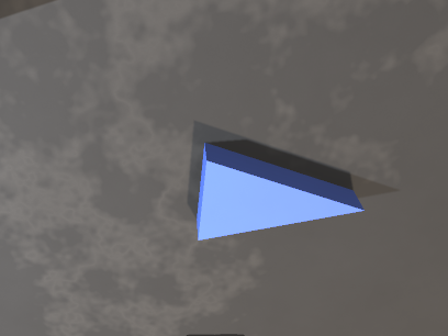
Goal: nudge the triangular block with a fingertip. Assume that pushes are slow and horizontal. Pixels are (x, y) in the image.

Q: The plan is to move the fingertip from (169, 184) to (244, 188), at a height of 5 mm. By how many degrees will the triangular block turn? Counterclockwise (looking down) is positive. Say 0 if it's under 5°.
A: 0
